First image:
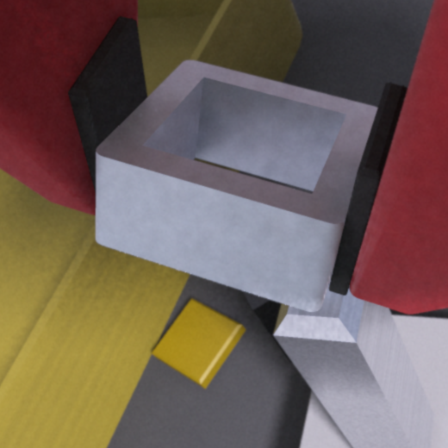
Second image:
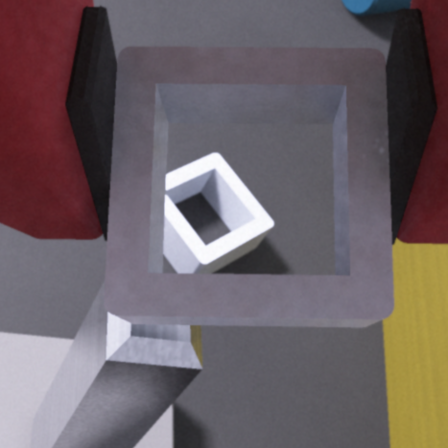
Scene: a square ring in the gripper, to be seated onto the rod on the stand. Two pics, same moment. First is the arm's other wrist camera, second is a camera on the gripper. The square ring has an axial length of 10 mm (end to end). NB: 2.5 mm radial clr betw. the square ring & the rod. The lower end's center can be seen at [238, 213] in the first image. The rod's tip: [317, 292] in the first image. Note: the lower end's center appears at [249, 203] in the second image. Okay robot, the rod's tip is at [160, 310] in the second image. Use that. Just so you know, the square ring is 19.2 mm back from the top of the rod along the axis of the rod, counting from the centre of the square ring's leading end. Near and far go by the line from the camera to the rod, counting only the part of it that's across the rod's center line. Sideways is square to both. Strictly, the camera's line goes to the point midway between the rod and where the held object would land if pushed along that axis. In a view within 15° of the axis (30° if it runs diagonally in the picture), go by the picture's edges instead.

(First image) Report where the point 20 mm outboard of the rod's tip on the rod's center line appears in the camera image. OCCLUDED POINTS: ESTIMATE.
[263, 194]

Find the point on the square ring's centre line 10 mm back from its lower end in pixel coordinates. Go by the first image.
[251, 129]

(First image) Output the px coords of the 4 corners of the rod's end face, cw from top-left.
[298, 268], [348, 270], [338, 318], [286, 314]

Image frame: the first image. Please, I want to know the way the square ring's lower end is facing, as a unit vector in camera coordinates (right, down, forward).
[-0.11, 0.80, 0.58]

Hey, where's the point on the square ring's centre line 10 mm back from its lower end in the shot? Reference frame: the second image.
[249, 176]

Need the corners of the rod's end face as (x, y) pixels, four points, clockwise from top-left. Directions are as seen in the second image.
[131, 280], [189, 287], [190, 342], [130, 336]

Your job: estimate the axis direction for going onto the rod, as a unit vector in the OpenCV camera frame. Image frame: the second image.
[-0.37, 0.57, 0.74]

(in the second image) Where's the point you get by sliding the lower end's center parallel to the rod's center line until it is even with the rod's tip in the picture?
[183, 298]

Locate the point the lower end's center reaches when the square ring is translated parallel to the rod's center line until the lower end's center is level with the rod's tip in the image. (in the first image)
[294, 304]

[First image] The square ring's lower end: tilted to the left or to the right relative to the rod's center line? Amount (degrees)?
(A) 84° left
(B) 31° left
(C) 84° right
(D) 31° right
B

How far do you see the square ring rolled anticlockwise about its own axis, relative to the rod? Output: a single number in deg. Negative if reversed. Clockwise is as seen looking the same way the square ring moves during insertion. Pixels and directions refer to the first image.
0

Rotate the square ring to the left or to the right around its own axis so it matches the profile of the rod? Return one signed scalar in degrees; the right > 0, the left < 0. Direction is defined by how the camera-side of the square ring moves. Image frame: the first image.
0

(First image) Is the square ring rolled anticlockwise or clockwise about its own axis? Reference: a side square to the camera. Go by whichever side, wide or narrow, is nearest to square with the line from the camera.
Clockwise

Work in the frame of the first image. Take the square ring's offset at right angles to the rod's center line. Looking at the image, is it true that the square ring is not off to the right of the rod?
Yes

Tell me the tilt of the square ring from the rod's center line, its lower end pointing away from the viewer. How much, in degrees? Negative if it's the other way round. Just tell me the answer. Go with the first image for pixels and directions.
-3

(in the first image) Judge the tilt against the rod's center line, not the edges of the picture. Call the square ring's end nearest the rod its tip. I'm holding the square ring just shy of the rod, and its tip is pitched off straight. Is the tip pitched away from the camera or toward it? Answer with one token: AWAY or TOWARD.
TOWARD
